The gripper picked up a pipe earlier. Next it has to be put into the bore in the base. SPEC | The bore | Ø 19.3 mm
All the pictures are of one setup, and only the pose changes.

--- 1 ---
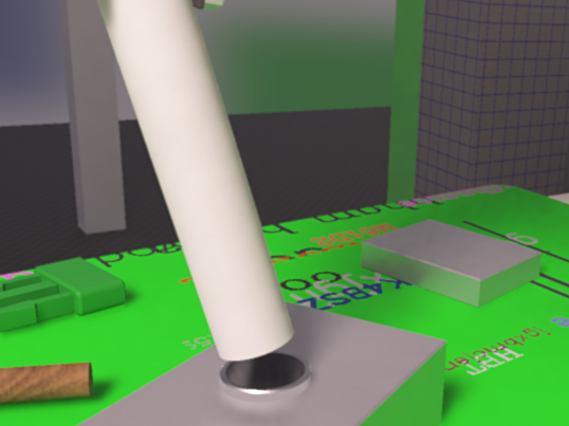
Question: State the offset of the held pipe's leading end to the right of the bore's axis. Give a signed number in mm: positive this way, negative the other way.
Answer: -2

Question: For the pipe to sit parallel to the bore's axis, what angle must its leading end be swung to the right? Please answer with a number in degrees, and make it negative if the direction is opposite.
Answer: -16

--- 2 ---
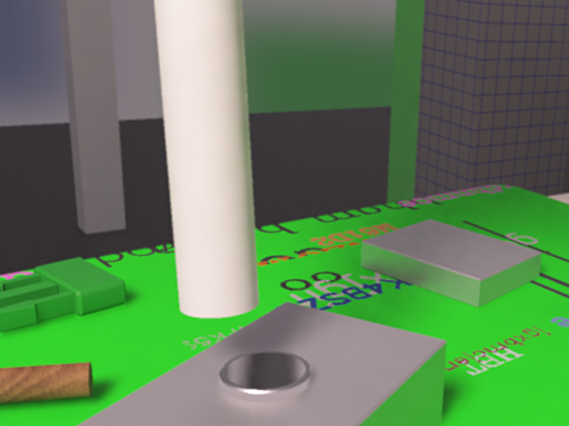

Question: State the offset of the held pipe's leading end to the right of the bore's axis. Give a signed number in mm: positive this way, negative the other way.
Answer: -11

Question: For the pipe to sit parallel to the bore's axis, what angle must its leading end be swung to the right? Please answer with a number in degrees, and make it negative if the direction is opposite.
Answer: -2

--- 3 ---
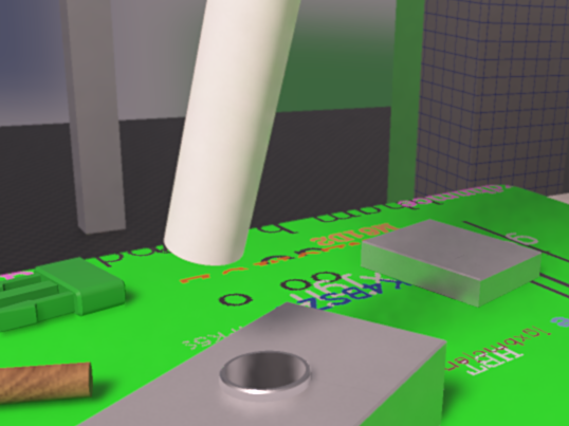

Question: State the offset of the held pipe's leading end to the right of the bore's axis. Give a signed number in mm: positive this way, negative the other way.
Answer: -14

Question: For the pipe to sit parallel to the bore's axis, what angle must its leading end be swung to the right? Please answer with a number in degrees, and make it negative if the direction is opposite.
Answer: 11

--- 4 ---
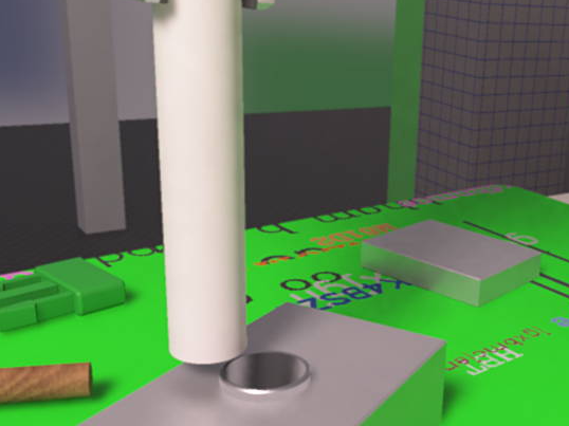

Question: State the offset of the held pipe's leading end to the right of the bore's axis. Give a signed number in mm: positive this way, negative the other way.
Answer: -14

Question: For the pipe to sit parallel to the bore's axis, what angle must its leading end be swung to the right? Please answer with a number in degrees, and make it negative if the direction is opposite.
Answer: 0

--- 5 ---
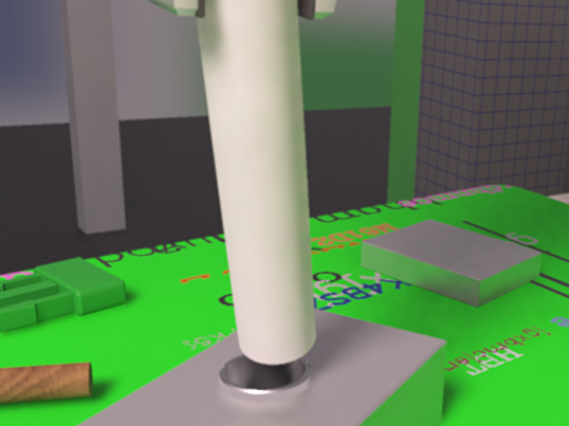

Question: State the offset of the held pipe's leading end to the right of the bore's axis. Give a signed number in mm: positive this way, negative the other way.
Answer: 3

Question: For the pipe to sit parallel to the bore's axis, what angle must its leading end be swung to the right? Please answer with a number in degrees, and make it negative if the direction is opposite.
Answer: -4

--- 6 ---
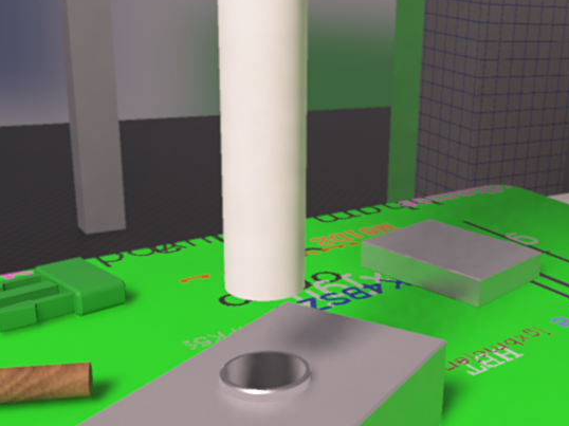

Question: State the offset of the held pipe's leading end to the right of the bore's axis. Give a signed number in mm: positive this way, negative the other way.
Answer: 0

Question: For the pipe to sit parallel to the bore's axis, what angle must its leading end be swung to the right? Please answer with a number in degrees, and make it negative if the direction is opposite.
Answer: 0

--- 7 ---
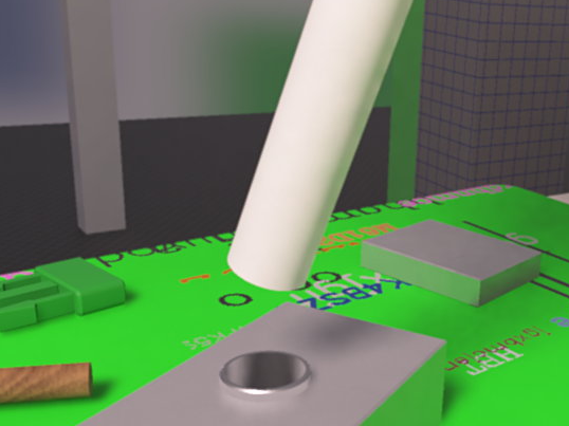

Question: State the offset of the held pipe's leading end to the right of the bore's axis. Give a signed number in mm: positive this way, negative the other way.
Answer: 1

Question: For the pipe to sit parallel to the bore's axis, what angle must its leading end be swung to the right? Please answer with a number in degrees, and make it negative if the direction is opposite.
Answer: 17

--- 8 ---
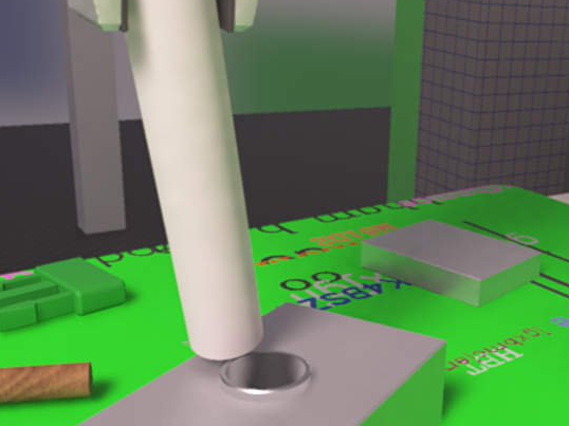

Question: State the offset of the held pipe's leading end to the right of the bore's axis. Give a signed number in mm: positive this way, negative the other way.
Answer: -9

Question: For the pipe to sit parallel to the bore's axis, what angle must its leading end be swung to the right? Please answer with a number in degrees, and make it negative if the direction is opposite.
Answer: -6
